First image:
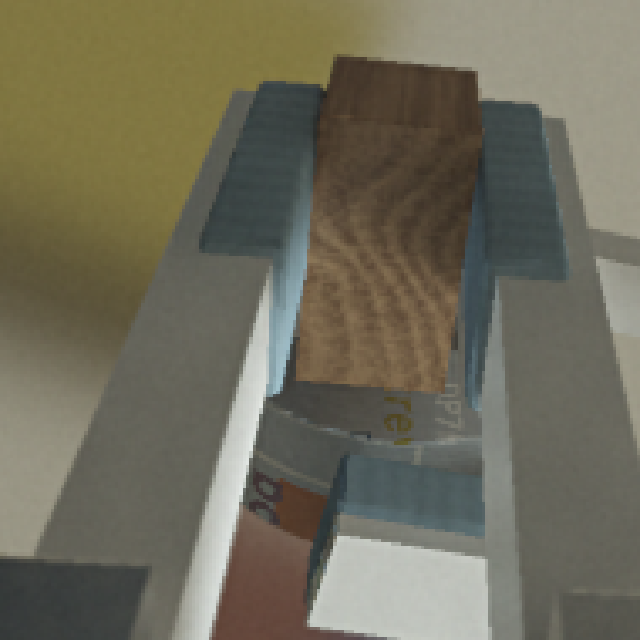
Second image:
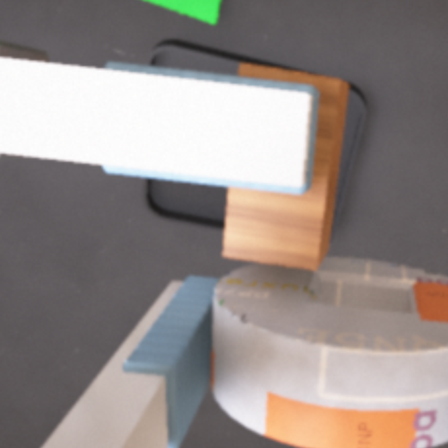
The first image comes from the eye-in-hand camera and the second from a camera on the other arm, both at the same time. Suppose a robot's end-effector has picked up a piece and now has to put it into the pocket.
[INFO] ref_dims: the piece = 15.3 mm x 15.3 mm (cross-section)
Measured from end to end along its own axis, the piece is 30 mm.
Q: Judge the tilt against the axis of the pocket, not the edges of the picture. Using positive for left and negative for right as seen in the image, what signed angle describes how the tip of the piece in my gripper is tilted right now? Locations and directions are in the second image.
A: 2°
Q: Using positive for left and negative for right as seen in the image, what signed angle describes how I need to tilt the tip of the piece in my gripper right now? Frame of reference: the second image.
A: -2°
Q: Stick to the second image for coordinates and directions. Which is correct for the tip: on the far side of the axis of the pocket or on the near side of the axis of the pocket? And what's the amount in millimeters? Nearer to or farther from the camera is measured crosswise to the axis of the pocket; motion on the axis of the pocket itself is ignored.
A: far side, 2 mm
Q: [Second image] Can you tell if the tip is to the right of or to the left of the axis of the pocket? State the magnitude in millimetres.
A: left, 15 mm
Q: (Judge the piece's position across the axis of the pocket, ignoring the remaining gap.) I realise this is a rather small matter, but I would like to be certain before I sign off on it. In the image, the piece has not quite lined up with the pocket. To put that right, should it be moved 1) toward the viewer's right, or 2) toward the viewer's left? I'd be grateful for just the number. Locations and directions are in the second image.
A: 1
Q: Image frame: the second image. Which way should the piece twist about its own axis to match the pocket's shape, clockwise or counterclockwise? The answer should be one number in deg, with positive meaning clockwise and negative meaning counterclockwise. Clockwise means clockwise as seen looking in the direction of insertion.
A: -3
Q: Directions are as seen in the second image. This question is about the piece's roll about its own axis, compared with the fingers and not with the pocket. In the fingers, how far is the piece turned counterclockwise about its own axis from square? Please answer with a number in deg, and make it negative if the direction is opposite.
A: 0
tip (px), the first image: (374, 341)
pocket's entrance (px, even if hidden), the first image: (376, 291)
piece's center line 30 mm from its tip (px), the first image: (404, 92)
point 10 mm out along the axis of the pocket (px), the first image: (387, 223)
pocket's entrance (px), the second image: (365, 290)
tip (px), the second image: (279, 253)
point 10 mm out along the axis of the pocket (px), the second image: (371, 235)
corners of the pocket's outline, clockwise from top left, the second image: (322, 272), (409, 281), (414, 310), (313, 300)
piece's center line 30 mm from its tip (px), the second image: (298, 75)
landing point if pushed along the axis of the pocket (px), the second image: (277, 280)
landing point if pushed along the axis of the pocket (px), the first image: (368, 376)
